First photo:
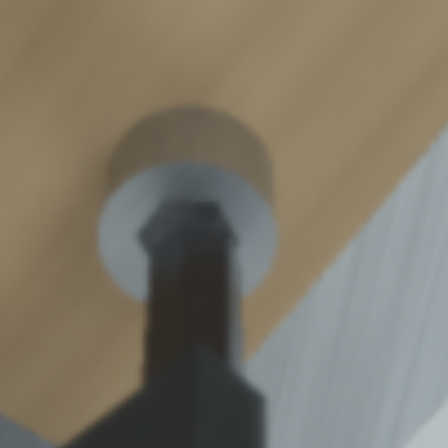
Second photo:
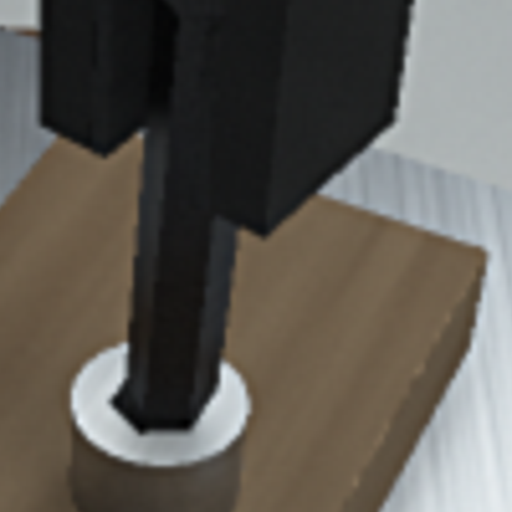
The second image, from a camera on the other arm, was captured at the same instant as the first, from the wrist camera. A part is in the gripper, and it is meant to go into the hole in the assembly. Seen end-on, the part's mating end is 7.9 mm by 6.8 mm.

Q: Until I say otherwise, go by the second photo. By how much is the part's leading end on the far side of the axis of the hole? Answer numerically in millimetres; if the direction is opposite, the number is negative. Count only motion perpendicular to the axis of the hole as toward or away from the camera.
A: -0.3

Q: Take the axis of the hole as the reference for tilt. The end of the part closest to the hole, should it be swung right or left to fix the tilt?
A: It should be swung right.

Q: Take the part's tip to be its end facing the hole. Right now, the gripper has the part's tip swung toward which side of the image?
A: Left

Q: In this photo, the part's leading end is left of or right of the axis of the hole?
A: Right

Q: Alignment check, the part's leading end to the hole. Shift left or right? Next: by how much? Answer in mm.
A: Left, 0.9 mm

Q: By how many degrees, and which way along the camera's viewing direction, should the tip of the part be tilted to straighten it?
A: 5° toward the camera

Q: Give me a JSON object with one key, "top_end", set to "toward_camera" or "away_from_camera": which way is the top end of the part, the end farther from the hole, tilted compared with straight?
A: {"top_end": "toward_camera"}
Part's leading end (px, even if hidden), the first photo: (196, 256)
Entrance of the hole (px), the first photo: (187, 239)
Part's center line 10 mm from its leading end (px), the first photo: (194, 332)
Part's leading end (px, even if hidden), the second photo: (170, 388)
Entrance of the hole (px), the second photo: (159, 400)
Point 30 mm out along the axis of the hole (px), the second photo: (177, 116)
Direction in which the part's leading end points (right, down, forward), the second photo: [-0.06, 0.62, 0.78]
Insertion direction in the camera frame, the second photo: [-0.04, 0.69, 0.73]
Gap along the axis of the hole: 1.8 mm
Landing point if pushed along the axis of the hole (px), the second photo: (169, 404)
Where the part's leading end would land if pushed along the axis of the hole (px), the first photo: (196, 244)

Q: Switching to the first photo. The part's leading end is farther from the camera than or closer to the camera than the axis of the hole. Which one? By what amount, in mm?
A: Farther, 0.5 mm
